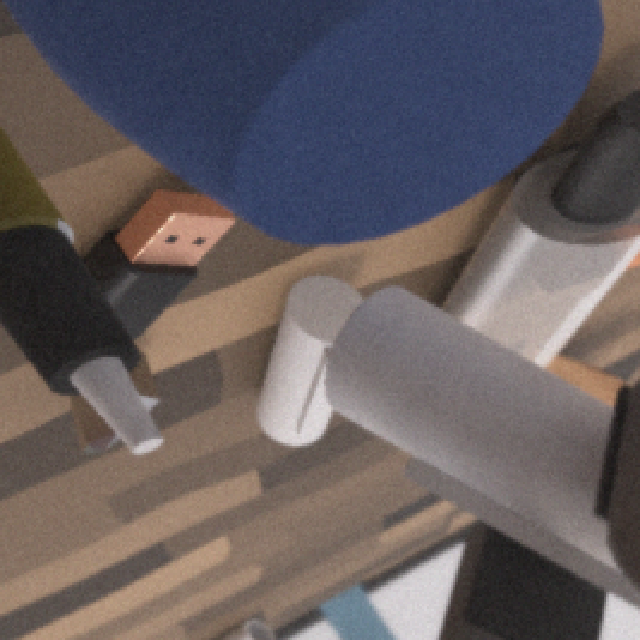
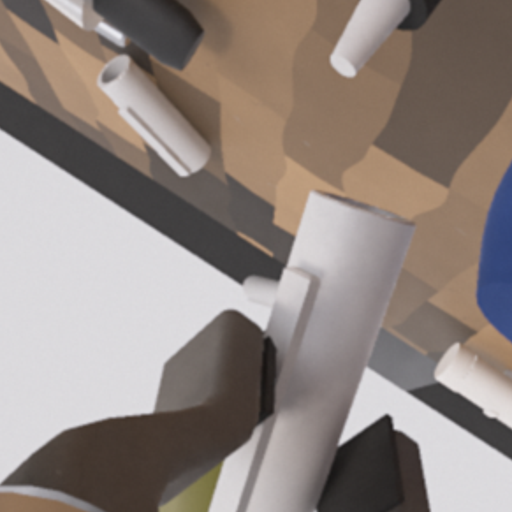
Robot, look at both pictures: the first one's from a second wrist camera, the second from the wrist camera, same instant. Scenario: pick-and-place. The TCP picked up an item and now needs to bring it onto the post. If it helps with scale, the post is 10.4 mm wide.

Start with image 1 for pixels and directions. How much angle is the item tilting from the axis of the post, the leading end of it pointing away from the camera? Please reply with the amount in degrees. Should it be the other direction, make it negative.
12
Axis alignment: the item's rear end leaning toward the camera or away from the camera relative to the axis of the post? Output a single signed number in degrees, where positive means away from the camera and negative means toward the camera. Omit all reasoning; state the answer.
-12
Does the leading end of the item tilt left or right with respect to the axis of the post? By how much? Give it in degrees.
left, 25°
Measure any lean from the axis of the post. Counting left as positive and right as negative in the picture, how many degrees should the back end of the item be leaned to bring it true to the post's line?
25°
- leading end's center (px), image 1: [368, 349]
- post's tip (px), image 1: [148, 446]
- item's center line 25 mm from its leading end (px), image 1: [568, 462]
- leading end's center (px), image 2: [364, 206]
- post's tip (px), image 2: [342, 66]
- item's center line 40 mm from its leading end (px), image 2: [279, 461]
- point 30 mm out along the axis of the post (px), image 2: [184, 297]
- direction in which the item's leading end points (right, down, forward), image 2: [0.30, -0.92, -0.26]
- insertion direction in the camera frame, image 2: [0.54, -0.83, 0.14]
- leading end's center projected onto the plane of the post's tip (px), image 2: [377, 185]
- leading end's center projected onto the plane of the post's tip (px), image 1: [350, 322]
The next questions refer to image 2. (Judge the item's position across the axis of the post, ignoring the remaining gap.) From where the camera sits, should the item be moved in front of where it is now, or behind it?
in front
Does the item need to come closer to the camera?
Yes.
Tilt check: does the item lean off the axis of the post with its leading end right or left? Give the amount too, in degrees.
left, 16°
